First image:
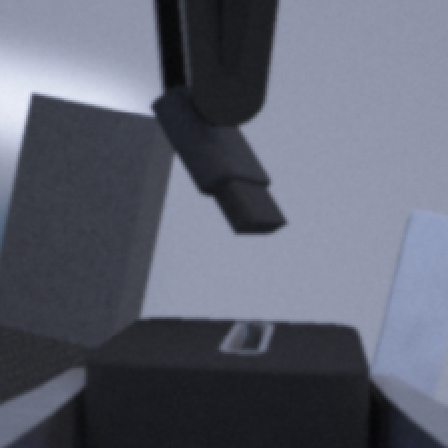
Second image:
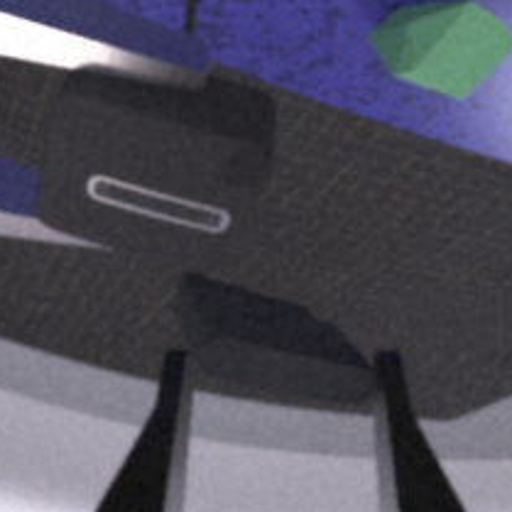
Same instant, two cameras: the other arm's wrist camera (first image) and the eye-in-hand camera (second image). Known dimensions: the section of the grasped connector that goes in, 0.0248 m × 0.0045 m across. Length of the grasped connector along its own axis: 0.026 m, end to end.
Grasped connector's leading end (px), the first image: (263, 228)
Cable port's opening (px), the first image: (249, 336)
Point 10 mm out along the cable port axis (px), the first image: (250, 274)
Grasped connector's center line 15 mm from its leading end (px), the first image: (221, 159)
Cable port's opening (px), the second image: (158, 205)
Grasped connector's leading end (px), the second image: (243, 300)
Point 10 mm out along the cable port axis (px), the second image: (150, 245)
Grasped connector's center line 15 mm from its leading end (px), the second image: (268, 339)
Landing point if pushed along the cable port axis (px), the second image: (247, 231)
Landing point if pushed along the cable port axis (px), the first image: (261, 318)

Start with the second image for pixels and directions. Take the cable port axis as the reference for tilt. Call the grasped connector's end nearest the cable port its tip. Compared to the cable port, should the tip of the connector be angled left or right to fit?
Right.

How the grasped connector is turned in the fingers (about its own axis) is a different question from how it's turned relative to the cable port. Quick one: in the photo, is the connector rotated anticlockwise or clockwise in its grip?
It's rotated clockwise in its grip.

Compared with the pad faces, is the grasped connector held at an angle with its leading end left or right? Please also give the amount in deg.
18° left

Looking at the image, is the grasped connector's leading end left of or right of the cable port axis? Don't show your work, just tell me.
Right

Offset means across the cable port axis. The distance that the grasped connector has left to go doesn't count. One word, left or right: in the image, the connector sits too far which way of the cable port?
right

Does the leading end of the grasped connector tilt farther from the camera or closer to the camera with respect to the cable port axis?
Farther

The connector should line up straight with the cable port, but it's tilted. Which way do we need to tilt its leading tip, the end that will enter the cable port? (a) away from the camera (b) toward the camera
b

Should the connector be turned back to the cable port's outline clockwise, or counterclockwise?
counterclockwise

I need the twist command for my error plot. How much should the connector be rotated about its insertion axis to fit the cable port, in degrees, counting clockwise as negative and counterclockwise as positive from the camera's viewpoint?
11°

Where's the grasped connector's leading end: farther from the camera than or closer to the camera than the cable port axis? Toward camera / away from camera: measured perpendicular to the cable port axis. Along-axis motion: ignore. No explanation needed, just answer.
Farther
